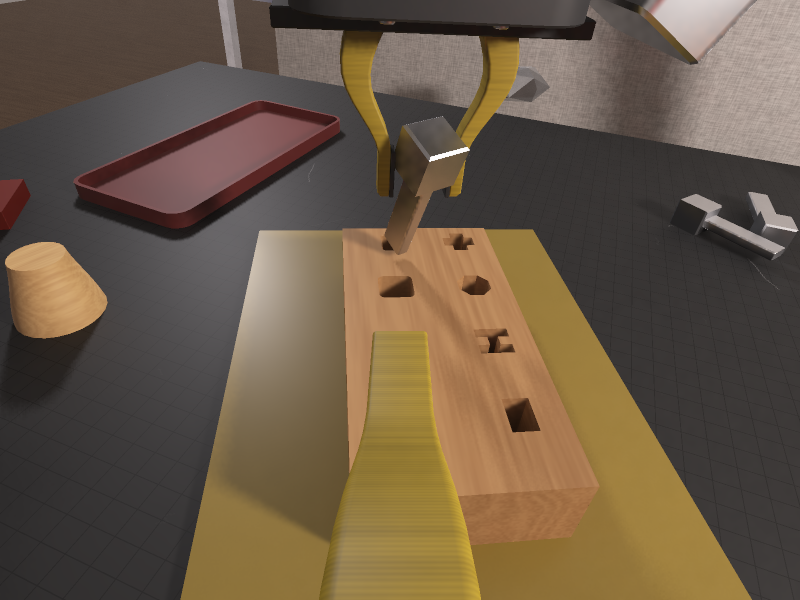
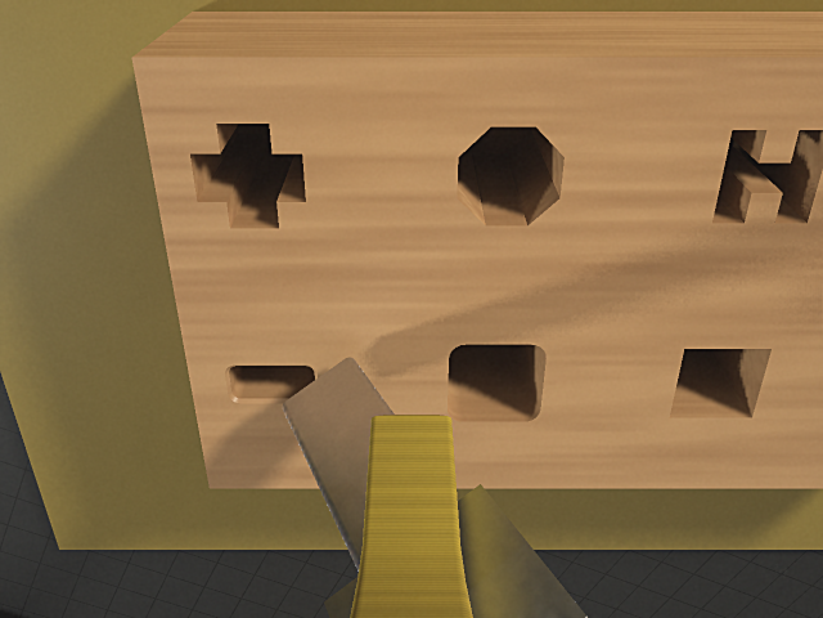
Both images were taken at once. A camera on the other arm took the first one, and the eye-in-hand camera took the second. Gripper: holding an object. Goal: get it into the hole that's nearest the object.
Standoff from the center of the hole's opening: 5.1 mm
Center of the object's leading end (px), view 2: (325,393)
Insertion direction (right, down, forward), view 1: [-0.06, 0.78, 0.63]
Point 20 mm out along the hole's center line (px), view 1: (390,205)

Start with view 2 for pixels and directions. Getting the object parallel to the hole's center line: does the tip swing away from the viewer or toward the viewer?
Toward
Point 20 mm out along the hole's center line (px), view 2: (249,472)
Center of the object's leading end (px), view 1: (395,243)

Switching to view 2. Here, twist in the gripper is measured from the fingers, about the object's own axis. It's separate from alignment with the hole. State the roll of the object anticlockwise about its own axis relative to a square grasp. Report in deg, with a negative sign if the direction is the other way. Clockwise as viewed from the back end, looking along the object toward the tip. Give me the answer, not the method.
+27

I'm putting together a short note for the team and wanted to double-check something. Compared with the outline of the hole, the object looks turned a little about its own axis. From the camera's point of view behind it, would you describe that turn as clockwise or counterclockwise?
Counterclockwise

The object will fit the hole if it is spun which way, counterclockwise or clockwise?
clockwise
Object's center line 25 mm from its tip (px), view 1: (409,208)
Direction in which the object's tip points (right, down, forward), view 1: [-0.23, 0.49, 0.84]

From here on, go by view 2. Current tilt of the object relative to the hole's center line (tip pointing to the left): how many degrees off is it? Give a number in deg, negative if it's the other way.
+18
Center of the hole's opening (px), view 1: (388,242)
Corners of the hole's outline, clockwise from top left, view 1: (381,234), (394,234), (396,249), (383,249)
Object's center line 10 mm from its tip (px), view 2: (344,424)
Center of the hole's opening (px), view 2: (272,384)
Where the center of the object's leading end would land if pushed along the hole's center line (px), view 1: (395,252)

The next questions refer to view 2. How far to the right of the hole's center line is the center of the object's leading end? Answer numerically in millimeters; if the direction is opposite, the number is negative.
+8.2

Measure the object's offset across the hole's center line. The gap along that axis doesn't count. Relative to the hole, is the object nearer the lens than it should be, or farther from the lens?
Nearer

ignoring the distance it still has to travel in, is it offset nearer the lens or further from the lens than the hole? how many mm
nearer the lens, 4.2 mm
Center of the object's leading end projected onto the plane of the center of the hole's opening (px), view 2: (328,373)
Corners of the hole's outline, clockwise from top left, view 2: (227,367), (313,367), (316,400), (232,400)
